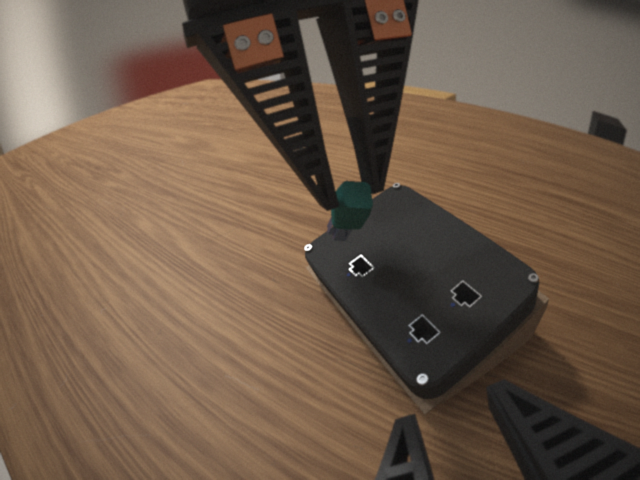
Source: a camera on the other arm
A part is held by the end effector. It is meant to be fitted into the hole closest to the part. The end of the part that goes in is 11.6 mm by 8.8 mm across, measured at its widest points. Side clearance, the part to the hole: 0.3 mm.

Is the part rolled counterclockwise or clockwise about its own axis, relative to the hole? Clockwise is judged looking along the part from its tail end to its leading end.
clockwise

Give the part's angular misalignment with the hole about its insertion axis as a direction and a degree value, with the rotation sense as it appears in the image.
clockwise 27 deg

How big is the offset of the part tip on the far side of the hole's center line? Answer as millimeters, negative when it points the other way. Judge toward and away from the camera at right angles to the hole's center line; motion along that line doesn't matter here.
4.0

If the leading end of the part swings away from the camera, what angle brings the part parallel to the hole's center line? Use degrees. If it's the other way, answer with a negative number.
-29

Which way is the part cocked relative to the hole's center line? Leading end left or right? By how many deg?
left, 25°

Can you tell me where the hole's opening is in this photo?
[361, 265]

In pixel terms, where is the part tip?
[338, 230]

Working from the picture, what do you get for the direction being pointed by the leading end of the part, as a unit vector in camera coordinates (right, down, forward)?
[-0.21, 0.44, 0.87]

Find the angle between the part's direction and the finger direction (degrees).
45°

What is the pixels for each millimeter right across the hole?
1.9

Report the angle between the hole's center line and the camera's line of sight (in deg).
42°

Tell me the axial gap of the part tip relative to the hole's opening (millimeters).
26.3 mm

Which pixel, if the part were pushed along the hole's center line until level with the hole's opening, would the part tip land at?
[354, 263]

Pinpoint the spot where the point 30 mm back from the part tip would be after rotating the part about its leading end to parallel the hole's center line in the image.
[315, 184]
